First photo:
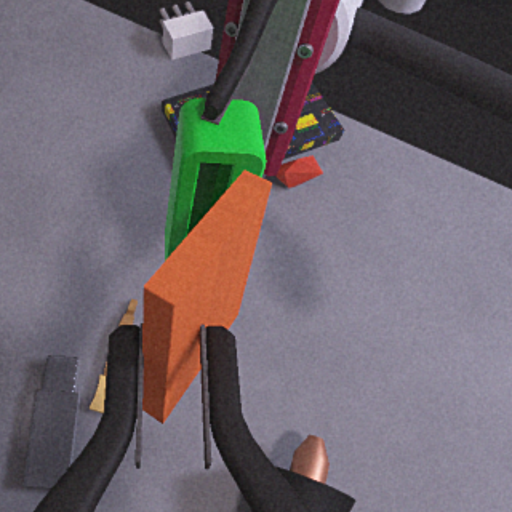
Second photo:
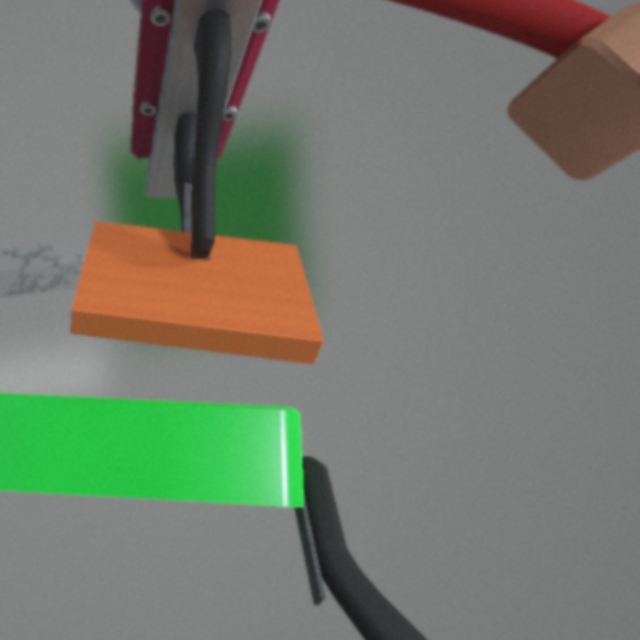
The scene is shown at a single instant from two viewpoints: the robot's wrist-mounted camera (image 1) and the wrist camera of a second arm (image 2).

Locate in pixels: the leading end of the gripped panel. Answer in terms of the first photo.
(241, 251)
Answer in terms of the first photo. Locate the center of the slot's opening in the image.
(202, 230)
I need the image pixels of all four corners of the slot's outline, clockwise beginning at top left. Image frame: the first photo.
(200, 164), (233, 165), (204, 280), (179, 279)
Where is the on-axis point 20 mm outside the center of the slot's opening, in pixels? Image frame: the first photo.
(206, 294)
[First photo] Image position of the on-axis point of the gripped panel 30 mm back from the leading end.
(173, 341)
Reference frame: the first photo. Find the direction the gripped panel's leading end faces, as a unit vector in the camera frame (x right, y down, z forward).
[0.57, -0.59, 0.58]
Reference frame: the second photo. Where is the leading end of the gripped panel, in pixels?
(194, 337)
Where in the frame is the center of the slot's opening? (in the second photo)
(140, 407)
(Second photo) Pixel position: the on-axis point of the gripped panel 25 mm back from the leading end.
(193, 270)
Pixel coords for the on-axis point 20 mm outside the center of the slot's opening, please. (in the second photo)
(143, 316)
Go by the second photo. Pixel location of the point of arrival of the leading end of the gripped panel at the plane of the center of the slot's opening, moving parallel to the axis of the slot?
(193, 405)
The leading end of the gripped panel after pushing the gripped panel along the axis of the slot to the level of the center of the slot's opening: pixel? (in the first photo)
(236, 208)
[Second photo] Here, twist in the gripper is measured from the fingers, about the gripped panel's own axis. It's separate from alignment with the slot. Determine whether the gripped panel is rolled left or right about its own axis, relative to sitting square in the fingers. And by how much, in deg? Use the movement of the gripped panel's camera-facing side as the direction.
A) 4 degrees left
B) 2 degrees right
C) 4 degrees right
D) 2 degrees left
D
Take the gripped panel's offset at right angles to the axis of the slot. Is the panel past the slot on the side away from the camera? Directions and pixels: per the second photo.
No
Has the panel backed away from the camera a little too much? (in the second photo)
No
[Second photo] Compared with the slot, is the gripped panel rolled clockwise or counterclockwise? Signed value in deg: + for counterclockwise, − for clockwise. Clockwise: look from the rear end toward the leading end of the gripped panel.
3
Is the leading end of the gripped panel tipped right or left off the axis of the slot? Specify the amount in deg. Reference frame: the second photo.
Left, 1 degree
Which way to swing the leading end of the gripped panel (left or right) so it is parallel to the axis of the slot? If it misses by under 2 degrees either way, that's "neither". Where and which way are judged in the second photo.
neither
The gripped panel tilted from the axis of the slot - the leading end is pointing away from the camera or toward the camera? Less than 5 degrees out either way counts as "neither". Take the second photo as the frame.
Toward
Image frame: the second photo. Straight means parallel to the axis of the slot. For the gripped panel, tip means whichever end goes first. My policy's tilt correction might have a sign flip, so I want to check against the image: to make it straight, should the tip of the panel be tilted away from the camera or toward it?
The tip should be tilted away from the camera.
